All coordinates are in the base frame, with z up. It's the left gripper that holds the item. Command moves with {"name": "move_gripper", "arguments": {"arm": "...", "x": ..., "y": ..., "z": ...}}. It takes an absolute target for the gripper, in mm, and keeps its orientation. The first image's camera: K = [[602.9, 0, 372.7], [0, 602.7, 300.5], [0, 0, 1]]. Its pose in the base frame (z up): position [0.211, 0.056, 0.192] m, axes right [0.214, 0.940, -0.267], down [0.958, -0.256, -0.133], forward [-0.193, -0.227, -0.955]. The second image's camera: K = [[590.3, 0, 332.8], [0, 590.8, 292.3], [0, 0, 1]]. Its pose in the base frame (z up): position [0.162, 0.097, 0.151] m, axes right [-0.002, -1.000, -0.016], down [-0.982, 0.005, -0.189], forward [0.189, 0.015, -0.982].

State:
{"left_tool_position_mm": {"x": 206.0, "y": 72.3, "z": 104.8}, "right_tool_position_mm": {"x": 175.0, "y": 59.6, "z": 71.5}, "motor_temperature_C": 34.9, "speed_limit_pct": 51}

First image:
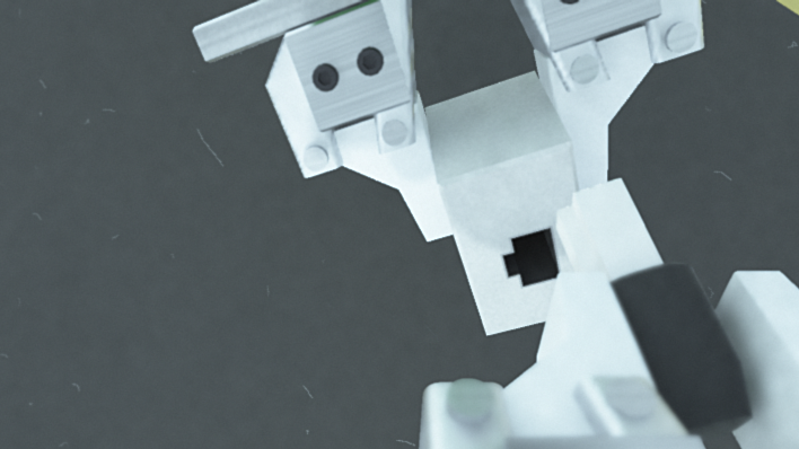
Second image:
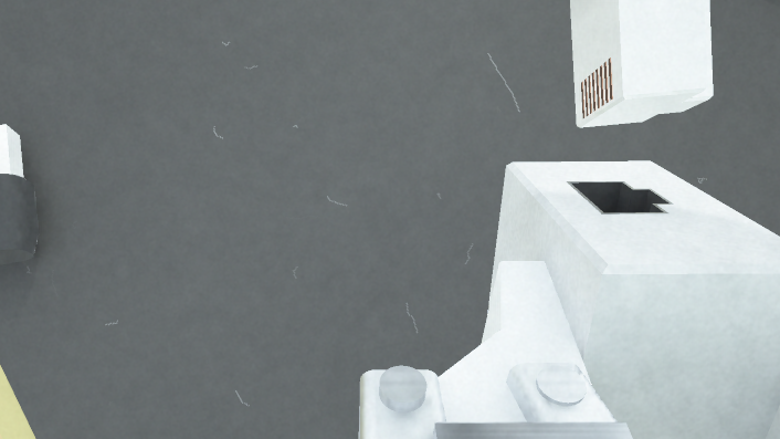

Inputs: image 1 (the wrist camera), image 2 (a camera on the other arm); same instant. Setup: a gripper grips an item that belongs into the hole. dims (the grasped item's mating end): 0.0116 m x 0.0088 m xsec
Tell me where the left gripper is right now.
{"x": 206.0, "y": 72.3, "z": 104.8}
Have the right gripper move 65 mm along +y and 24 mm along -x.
{"name": "move_gripper", "arguments": {"arm": "right", "x": 151.0, "y": 124.6, "z": 71.5}}
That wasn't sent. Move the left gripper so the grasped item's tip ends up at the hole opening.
{"name": "move_gripper", "arguments": {"arm": "left", "x": 206.5, "y": 63.6, "z": 81.1}}
